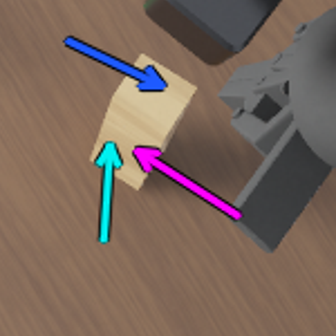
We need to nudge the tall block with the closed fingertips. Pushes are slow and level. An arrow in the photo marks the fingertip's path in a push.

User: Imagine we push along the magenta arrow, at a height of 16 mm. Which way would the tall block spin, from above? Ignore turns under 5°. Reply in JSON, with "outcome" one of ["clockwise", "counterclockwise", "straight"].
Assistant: {"outcome": "straight"}
